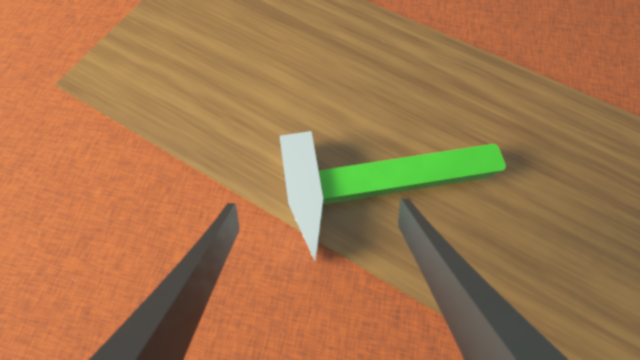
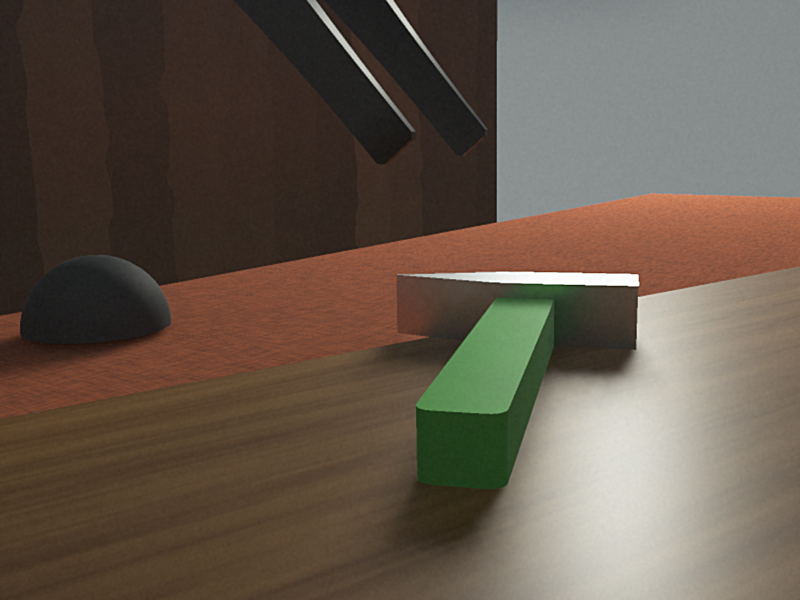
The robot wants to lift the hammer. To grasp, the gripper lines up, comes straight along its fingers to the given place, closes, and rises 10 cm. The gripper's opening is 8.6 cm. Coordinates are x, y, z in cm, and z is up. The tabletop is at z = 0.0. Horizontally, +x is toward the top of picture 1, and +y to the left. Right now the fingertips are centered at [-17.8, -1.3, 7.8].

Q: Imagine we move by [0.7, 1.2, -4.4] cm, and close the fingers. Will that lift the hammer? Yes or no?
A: No

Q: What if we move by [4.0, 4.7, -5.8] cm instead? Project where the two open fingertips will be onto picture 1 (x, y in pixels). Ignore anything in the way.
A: [201, 180] and [313, 177]

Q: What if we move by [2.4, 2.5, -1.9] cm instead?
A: [210, 183] and [347, 180]

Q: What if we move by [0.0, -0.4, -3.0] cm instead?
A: [257, 225] and [392, 221]

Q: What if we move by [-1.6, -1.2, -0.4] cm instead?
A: [260, 248] and [421, 243]

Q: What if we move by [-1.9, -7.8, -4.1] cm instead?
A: [372, 257] and [504, 253]

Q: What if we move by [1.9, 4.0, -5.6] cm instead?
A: [206, 205] and [322, 202]
